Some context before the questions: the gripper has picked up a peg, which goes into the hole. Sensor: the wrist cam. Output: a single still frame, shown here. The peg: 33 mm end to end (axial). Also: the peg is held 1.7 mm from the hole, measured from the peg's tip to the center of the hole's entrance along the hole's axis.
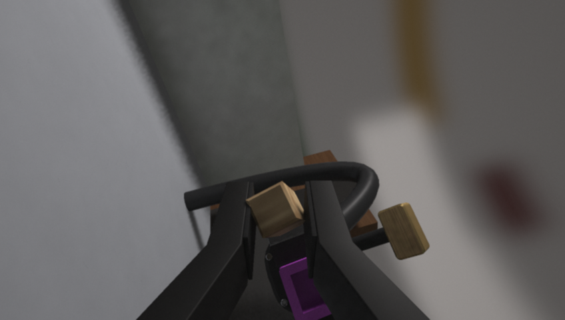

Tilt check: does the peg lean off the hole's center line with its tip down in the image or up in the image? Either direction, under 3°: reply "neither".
Up

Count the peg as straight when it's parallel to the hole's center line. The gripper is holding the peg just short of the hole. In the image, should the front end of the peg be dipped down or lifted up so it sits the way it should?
down

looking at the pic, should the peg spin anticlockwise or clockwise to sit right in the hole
clockwise

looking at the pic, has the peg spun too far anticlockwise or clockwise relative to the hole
anticlockwise

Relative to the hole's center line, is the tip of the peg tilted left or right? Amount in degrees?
Right, 11°

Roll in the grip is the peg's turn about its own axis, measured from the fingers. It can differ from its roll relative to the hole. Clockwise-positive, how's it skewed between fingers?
-25°

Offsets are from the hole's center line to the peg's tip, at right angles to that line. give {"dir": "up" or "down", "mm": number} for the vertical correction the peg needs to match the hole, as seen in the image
{"dir": "down", "mm": 30.7}

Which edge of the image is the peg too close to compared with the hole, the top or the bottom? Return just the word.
top

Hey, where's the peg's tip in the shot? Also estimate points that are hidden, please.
(287, 213)

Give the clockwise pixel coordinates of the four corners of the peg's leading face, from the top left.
(269, 207), (293, 195), (306, 220), (281, 232)

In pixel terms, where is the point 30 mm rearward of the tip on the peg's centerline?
(273, 209)

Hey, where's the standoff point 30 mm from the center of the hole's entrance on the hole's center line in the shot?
(324, 298)

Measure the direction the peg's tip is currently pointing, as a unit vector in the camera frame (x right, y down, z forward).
[0.18, 0.23, 0.96]

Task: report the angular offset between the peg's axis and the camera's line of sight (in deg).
10°

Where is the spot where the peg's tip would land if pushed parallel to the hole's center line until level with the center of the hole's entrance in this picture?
(287, 214)
